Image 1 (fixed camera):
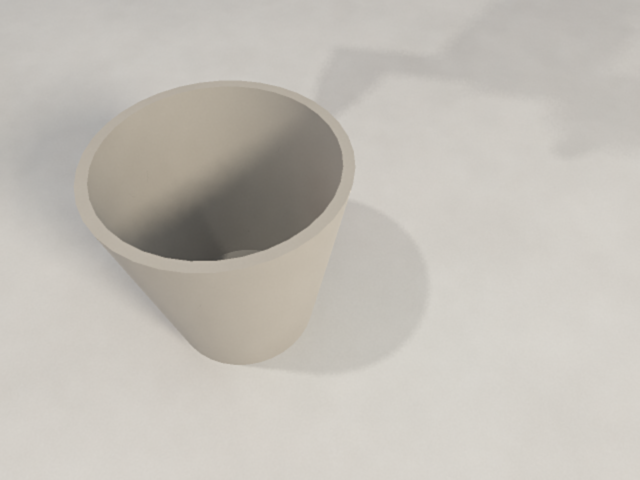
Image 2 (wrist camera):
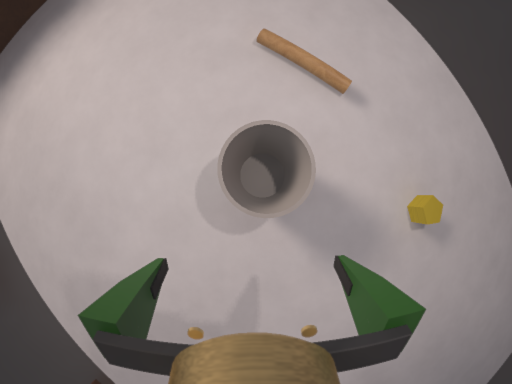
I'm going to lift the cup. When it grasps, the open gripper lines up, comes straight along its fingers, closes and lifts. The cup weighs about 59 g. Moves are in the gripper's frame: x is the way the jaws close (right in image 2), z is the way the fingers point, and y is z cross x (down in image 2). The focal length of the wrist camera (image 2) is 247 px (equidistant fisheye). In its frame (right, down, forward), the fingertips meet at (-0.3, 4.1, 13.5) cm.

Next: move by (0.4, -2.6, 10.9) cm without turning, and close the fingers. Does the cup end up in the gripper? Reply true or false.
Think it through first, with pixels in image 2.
Open fingertips: (202, 171) and (305, 170)
Their height above the table: 4.4 cm
Way in: clear.
The fingers overlap it by 3.8 cm from their tips.
Width at the pads: 7.5 cm
Once gripped, the pads press on it head-on.
Weight: about 59 g
Center of mass: (264, 172)
The pads can hold that.
Answer: true
